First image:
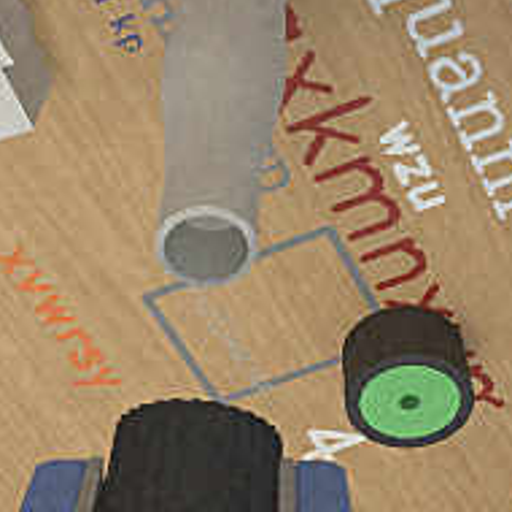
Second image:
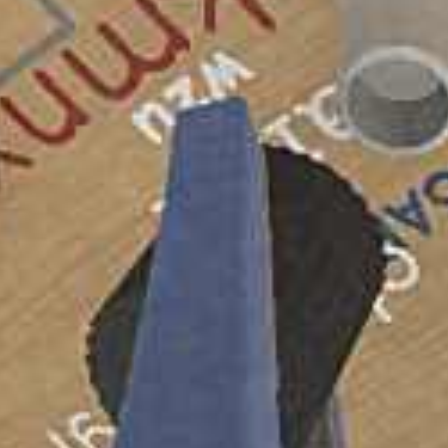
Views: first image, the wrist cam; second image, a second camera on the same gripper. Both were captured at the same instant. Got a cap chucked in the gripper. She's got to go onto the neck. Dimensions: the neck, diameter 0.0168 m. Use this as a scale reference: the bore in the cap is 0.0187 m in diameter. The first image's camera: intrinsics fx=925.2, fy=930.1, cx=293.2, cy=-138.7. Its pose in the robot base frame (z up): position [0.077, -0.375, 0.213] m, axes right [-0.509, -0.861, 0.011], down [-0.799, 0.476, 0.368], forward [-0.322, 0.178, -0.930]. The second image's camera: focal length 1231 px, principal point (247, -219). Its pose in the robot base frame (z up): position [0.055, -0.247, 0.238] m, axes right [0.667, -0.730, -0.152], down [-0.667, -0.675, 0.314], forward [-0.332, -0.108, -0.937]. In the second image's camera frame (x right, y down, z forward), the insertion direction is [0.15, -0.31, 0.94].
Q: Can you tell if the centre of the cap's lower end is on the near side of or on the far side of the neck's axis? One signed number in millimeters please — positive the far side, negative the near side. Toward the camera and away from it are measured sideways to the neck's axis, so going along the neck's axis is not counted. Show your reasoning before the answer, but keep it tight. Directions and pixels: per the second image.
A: The second image: leading end at (288, 235), neck at (398, 103)
The first image: leading end at (199, 437), neck at (206, 249)
Let g be the gap along the axis, d the offset away from the second image's camera, and s the offset to the right in the second image
s ≈ -11.3 mm
In the second image it looks 15.9 mm out along the axis: 0.54 g + 0.84 d + 0.05 s = 15.9
In the first image it looks 1.8 mm across the axis (right is positive): 0.97 d + 0.26 s = 1.8
Solving: g = 22.9 mm, d = 4.9 mm
So: 4.9

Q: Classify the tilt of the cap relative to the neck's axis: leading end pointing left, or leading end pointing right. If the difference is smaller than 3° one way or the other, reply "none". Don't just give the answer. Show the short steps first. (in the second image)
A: Leading end at (288, 235)
10 mm back along its center line: (253, 291)
If it were straight, that would be at (277, 295)
The difference has a component of 24.5 px left
At about 9.22 px/mm, that's 24.5 / 9.22 = 2.7 mm
Its rear end leans asin(2.7 / 10) = 16° that way, so its leading end points right
So: Right
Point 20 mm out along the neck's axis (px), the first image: (195, 356)
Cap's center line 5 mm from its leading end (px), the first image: (194, 476)
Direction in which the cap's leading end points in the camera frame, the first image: [0.06, -0.60, 0.80]
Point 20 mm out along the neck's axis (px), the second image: (392, 200)
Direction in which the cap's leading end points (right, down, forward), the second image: [0.41, -0.30, 0.86]
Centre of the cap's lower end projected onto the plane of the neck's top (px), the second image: (309, 121)
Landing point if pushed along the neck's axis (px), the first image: (211, 306)

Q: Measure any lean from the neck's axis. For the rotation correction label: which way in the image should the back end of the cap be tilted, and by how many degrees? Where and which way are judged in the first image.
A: Right, 2°

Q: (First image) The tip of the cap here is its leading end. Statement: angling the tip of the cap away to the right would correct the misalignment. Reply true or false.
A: false
